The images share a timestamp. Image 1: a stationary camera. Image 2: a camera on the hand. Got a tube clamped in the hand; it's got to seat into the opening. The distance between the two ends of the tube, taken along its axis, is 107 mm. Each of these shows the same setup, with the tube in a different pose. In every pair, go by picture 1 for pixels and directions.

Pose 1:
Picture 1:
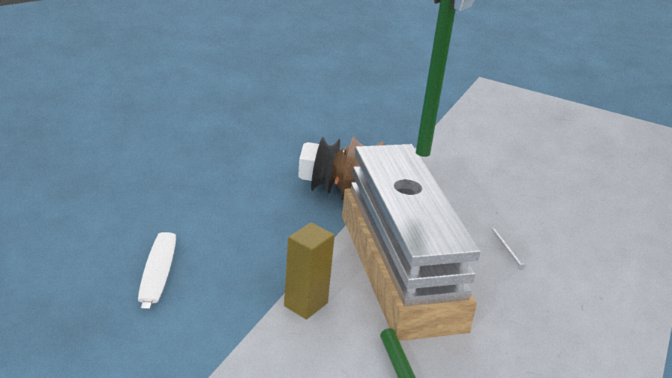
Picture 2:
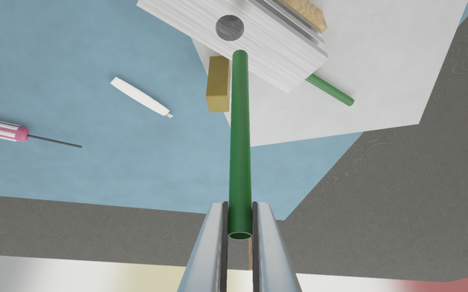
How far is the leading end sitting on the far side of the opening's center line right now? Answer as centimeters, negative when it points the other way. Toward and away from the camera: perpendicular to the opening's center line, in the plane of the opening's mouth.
-0.36

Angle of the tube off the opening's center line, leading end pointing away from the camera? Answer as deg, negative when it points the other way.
0

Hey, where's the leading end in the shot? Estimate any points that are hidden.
[422, 153]

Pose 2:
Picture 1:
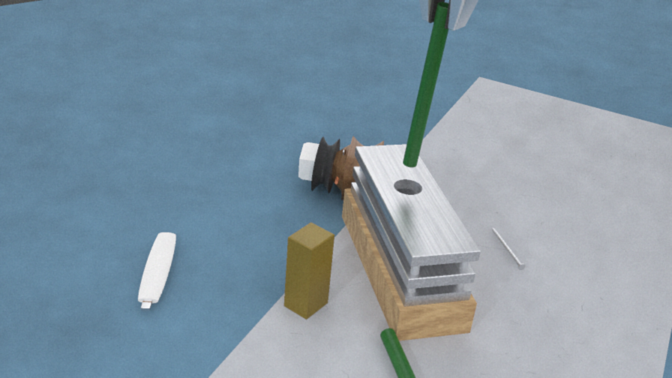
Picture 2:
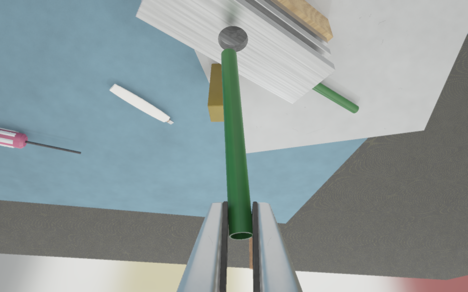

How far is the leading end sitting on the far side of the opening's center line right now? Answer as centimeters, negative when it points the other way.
0.20

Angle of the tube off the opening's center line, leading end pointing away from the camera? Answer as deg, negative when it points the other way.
2

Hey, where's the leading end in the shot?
[409, 163]

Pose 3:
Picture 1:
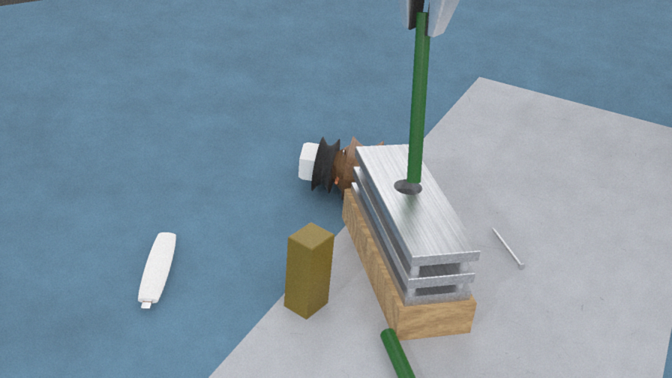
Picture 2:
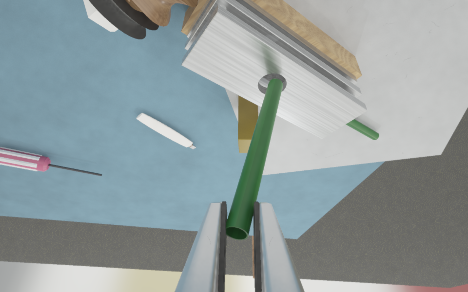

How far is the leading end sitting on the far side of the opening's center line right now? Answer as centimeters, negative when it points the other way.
0.18

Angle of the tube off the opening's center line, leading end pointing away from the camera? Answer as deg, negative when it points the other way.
-16

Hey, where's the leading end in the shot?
[413, 181]

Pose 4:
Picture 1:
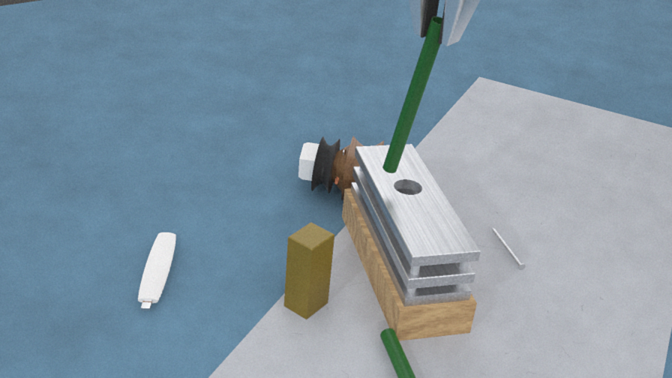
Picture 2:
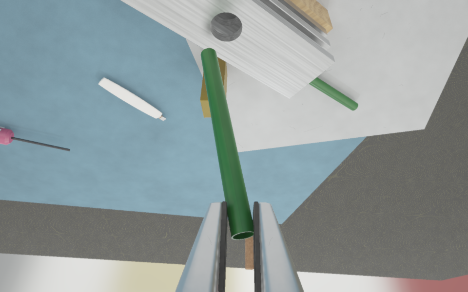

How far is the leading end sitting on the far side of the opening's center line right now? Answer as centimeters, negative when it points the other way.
-0.23

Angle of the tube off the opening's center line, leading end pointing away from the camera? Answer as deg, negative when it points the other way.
7

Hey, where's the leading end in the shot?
[389, 168]

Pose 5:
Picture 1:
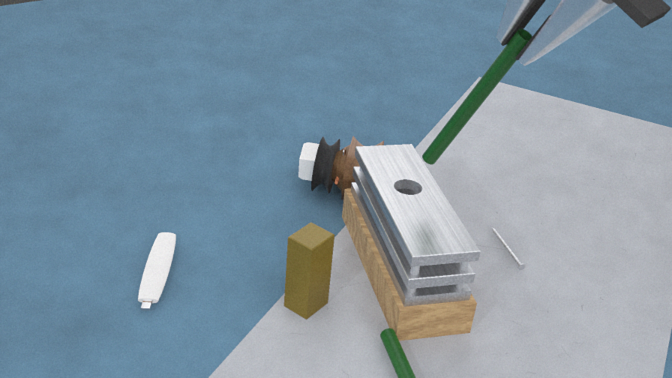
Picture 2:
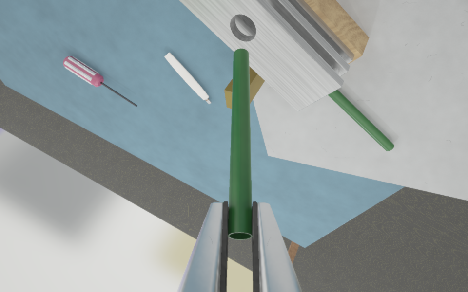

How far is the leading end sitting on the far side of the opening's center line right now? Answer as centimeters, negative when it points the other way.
-0.55

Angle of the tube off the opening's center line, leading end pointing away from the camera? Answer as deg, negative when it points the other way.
15

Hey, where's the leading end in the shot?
[428, 158]
